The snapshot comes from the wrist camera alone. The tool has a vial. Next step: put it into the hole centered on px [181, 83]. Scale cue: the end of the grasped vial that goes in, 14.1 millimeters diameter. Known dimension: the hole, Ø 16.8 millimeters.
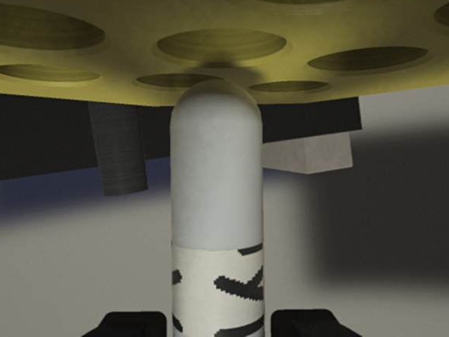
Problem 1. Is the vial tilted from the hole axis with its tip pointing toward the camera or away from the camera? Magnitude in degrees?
0°
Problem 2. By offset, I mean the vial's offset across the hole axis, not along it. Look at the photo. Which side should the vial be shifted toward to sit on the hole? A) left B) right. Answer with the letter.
A
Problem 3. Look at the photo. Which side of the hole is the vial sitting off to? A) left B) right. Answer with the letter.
B
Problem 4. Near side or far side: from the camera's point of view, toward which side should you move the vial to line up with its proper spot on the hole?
Far side
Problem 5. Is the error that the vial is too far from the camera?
No
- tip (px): (215, 80)
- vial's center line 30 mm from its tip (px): (218, 275)
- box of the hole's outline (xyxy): [135, 74, 225, 91]
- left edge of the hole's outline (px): (136, 83)
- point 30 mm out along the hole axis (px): (182, 242)
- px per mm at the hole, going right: 5.3
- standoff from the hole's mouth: 2.0 mm
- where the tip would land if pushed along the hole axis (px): (215, 67)
